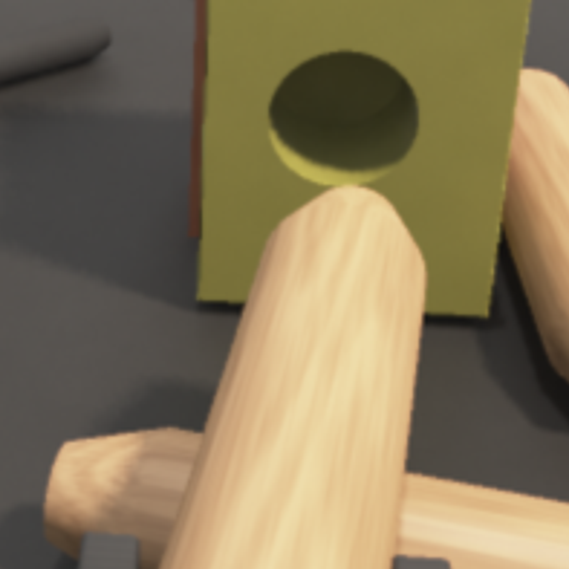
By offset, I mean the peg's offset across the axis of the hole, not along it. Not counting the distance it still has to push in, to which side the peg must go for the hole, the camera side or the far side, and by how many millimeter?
To the camera side, 2 mm.
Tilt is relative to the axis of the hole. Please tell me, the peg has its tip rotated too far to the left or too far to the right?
Too far to the right.
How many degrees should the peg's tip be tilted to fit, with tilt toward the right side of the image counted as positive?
-9°
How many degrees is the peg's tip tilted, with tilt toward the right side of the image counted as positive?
9°
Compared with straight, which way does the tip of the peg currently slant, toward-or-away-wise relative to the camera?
Away from the camera
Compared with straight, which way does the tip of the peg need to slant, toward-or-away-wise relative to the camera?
Toward the camera
